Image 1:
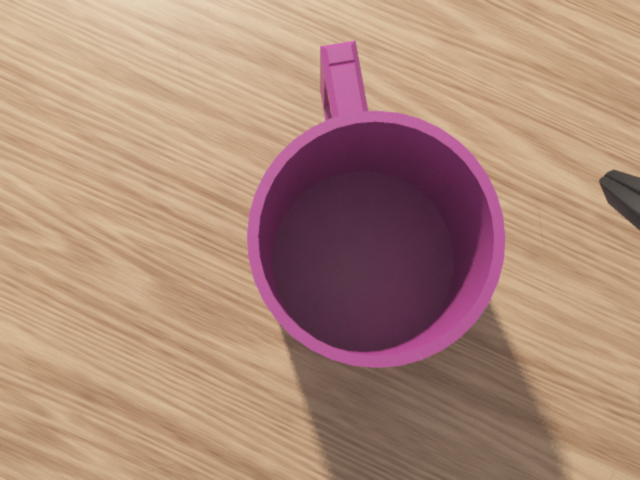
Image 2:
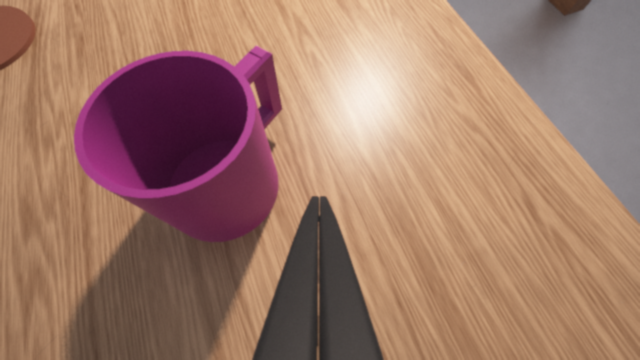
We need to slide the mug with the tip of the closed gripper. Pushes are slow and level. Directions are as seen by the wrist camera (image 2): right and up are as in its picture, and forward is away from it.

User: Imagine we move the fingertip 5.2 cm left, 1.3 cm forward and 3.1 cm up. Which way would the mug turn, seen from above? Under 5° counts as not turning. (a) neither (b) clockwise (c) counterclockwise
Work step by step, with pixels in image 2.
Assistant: The push goes from (319, 205) to (211, 140).
In image 2, it goes mostly left.
The center of mass is at (212, 156). Projected to the push's height, it's at (189, 123).
The push's line passes through the center of mass.
Pushing left, through the center of mass, slides it with almost no turn.
Answer: a

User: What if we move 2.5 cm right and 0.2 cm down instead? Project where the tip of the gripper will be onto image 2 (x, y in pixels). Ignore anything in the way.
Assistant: (375, 210)

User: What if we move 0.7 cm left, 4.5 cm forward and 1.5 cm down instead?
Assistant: (307, 223)

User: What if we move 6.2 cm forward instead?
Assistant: (319, 197)

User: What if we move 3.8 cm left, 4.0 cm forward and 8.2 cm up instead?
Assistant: (253, 58)

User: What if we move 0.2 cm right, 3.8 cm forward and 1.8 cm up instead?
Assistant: (322, 167)

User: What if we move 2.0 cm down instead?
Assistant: (319, 250)

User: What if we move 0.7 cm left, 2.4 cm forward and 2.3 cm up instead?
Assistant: (305, 157)

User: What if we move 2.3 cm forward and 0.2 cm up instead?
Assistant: (319, 197)
